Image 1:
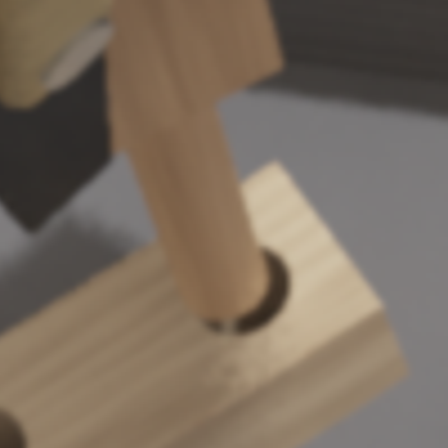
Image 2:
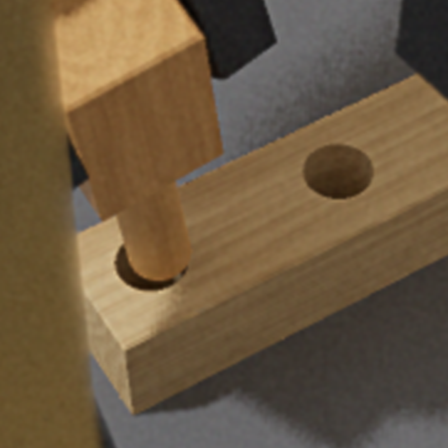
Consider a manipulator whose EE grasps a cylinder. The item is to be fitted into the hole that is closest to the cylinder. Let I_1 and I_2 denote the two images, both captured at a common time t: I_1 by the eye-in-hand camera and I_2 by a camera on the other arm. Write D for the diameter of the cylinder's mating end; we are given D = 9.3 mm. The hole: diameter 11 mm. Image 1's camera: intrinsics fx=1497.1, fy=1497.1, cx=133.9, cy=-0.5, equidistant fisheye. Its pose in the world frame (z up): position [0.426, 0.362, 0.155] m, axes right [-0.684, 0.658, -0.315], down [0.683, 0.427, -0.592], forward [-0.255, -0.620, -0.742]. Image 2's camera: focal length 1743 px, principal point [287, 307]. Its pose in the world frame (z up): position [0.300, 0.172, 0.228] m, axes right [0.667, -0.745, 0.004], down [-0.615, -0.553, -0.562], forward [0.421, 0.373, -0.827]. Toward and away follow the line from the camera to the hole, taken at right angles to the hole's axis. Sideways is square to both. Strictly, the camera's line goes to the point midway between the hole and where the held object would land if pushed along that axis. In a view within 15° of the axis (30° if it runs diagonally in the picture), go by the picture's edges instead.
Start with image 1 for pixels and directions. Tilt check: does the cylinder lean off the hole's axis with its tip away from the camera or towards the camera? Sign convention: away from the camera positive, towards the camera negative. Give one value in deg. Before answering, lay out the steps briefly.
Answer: If it were straight, the cylinder would be seen about 31° from end-on
It's seen about 39° from end-on
Its top leans 39 - 31 = 8° away from the camera, so its tip points towards the camera
Answer: -8
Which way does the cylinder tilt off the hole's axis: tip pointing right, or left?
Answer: Left
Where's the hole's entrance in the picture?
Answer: [241, 289]
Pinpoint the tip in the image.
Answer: [223, 283]
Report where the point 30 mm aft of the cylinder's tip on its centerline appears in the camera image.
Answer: [156, 86]
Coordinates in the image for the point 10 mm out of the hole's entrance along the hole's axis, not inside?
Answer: [215, 245]
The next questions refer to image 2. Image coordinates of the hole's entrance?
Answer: [151, 261]
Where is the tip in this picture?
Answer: [159, 252]
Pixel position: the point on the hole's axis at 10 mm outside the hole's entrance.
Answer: [147, 220]
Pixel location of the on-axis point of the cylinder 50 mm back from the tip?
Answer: [110, 70]
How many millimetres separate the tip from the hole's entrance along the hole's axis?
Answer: 2.1 mm
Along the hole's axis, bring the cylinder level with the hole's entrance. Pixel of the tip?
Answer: [160, 260]
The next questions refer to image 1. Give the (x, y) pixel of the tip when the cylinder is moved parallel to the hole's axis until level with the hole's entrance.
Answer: [229, 292]
